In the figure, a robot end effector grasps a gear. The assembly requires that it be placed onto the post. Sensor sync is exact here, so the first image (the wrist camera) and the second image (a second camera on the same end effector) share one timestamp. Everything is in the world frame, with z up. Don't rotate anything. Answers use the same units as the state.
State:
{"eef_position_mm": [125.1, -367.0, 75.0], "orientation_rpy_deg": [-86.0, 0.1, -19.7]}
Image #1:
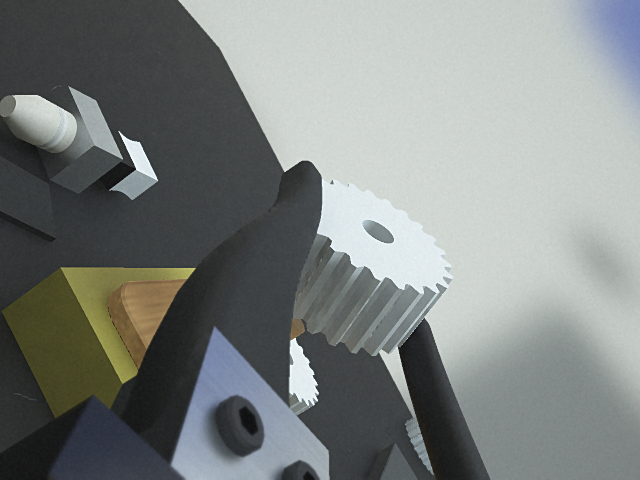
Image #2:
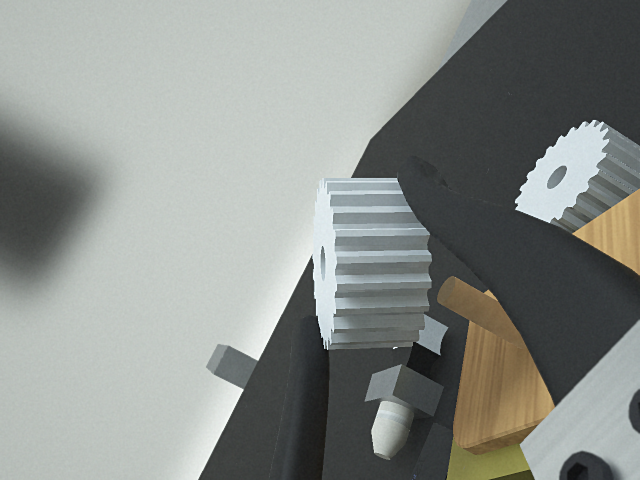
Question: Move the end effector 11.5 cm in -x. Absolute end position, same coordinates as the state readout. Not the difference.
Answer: [10.1, -367.0, 75.0]
